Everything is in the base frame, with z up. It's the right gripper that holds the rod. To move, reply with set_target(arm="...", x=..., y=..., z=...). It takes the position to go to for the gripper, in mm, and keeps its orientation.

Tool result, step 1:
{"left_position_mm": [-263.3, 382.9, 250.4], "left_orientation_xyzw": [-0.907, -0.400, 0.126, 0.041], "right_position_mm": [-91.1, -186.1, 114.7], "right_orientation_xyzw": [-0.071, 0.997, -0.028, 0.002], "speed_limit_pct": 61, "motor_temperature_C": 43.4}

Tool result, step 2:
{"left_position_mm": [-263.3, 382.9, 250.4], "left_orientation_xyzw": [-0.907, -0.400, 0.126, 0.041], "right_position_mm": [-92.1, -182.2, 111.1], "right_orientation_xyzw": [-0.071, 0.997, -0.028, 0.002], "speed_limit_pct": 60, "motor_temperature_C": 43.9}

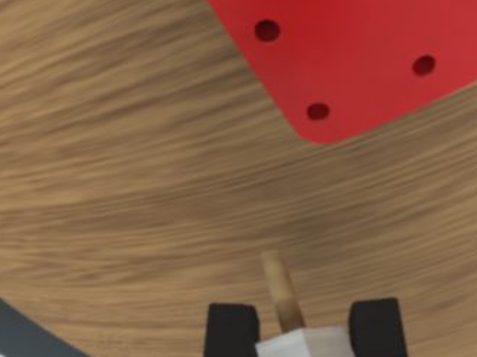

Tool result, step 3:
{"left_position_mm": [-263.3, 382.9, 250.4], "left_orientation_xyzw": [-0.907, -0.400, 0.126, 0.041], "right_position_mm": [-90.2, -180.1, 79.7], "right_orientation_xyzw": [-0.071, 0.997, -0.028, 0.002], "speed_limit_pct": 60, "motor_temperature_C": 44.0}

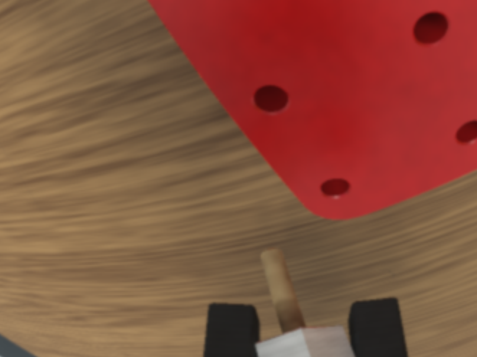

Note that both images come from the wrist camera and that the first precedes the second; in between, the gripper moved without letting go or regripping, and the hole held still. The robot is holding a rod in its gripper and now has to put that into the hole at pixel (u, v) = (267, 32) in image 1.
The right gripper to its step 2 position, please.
set_target(arm="right", x=-92.1, y=-182.2, z=111.1)
